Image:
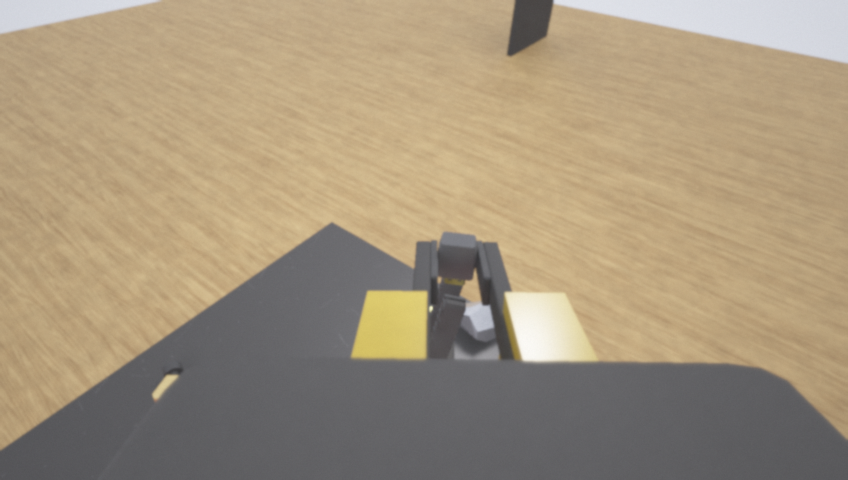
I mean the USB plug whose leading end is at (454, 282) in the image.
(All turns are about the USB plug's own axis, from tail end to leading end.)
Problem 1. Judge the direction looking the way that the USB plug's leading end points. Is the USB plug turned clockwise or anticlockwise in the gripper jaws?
clockwise
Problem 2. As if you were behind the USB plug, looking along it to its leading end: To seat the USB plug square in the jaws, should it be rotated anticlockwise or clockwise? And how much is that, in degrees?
anticlockwise, 7°
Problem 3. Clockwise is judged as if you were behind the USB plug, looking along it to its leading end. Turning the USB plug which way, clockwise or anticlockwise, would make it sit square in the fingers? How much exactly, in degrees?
anticlockwise, 7°
